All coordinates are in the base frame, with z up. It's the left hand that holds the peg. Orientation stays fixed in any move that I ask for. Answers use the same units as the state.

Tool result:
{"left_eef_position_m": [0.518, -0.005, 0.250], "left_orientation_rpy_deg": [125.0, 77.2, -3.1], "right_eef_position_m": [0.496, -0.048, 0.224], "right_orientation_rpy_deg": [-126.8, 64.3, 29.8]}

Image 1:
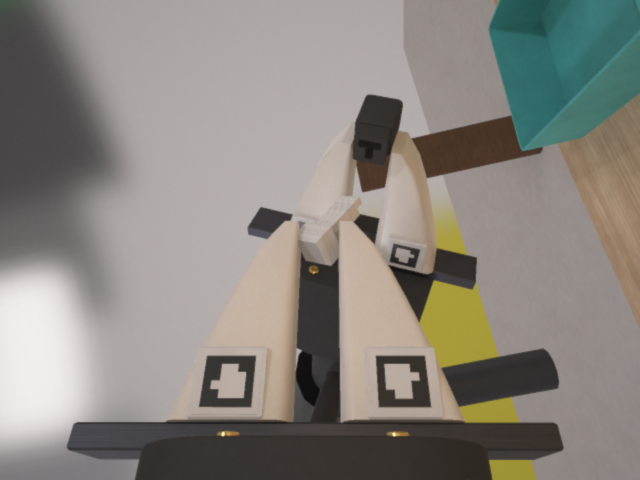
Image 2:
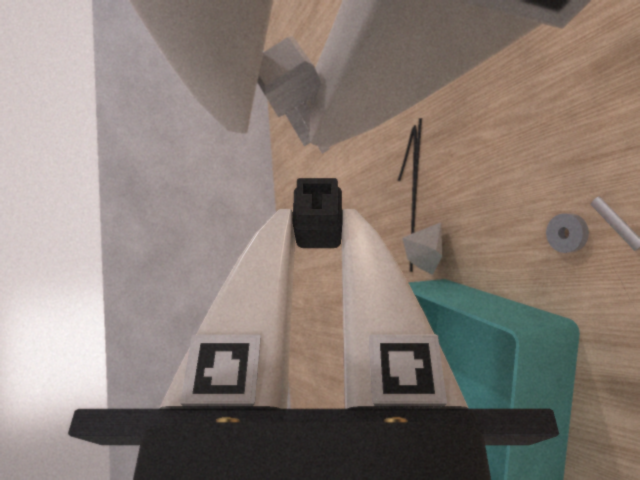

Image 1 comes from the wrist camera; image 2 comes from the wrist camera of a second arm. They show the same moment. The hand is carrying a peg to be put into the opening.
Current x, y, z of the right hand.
[0.496, -0.048, 0.224]
